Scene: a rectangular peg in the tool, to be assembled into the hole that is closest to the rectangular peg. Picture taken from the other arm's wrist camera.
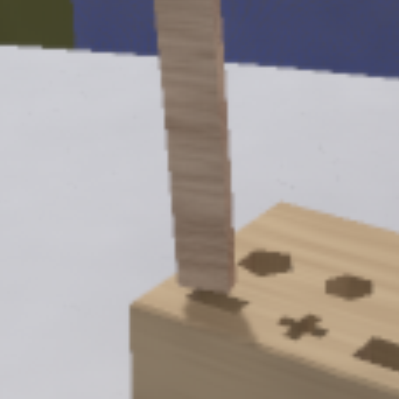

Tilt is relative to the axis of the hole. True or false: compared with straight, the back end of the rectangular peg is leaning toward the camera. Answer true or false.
true
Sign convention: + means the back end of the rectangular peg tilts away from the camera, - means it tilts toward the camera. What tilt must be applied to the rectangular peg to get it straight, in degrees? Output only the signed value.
+5
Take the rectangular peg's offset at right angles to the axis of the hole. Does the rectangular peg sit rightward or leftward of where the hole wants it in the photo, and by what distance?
Leftward, 2 mm
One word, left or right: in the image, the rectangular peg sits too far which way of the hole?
left
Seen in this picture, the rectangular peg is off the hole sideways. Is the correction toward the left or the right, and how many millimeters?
Toward the right, 2 mm
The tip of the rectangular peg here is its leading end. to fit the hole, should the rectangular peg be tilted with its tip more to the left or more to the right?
left
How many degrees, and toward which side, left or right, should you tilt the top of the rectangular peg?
3 degrees, right
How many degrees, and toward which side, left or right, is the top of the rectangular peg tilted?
3 degrees, left
